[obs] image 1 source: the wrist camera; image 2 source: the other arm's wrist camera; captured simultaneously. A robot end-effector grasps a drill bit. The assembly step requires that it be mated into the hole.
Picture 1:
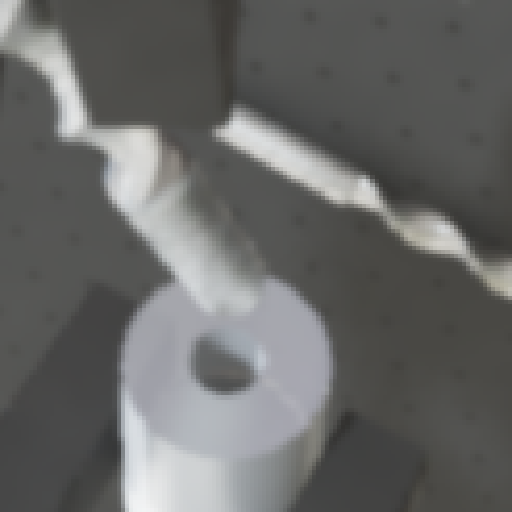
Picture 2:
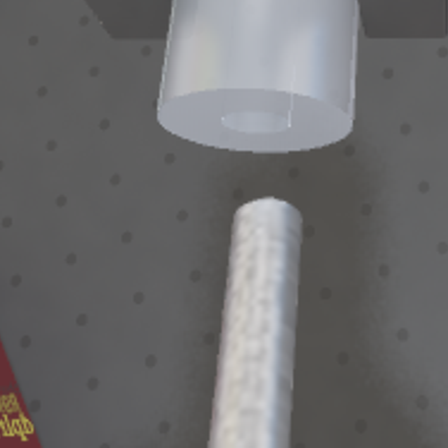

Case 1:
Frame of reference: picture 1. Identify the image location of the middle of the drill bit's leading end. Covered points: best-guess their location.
(232, 282)
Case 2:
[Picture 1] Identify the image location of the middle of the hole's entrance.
(226, 360)
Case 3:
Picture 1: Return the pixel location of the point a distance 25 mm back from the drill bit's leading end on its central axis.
(172, 204)
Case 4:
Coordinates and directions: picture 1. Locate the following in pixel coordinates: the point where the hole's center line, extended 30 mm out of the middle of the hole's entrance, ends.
(234, 192)
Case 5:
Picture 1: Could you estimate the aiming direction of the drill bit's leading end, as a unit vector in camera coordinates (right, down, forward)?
[0.15, 0.46, 0.88]
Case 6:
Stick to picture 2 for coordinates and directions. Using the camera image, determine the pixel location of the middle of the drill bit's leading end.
(268, 213)
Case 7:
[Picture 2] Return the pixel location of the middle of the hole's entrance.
(256, 122)
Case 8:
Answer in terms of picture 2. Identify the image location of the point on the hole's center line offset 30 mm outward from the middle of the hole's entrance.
(225, 437)
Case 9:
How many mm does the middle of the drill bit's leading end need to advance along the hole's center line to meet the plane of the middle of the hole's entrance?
8.7 mm
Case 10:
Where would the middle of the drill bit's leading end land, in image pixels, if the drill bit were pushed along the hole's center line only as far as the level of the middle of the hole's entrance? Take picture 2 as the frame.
(275, 132)
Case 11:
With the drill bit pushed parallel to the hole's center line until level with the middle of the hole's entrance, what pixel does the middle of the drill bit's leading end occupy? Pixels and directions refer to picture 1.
(229, 328)
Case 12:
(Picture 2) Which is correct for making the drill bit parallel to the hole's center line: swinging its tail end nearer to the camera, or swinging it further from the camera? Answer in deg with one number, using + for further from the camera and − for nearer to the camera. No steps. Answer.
20
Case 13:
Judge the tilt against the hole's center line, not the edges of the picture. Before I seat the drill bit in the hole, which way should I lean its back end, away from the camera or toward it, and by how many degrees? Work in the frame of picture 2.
Away from the camera, by 20 degrees.
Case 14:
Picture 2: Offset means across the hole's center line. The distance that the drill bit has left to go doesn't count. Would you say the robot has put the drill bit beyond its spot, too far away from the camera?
Yes
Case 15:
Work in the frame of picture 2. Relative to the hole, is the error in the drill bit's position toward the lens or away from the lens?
Away from the lens
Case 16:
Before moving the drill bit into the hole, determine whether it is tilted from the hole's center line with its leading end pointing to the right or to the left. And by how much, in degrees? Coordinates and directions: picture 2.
0 degrees
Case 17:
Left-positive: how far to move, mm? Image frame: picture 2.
2.2 mm
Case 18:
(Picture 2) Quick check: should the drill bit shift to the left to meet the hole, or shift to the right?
It should shift to the left.
